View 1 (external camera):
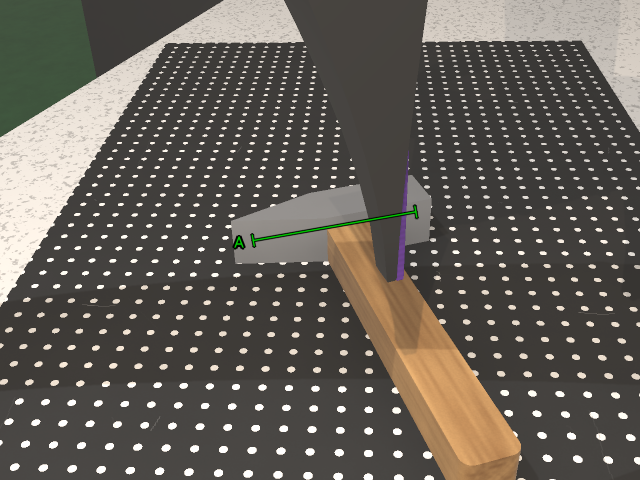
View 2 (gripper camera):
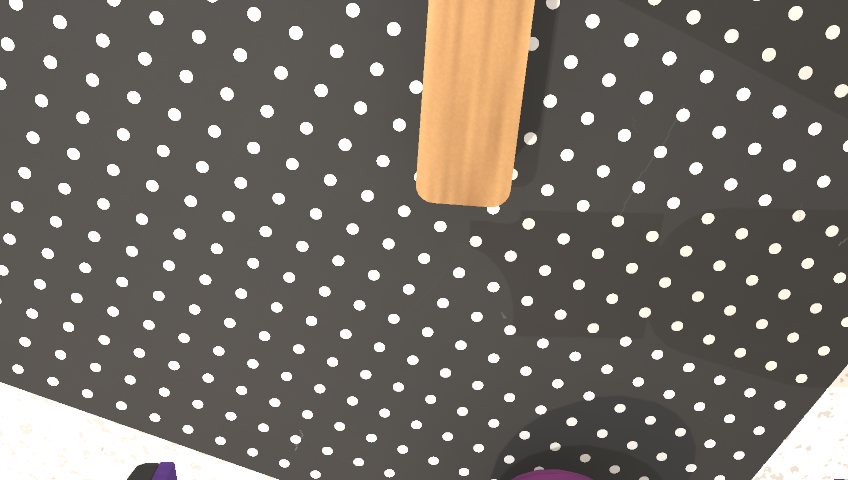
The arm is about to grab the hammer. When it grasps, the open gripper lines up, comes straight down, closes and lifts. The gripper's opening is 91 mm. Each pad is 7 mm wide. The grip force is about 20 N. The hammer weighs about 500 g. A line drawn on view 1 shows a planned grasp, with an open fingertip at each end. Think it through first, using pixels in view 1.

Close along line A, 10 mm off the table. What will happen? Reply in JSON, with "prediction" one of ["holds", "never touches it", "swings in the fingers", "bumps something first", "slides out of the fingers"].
Open fingertips: (253, 240) and (415, 211)
Way in: a finger hits the hammer at (418, 184).
Answer: {"prediction": "bumps something first"}
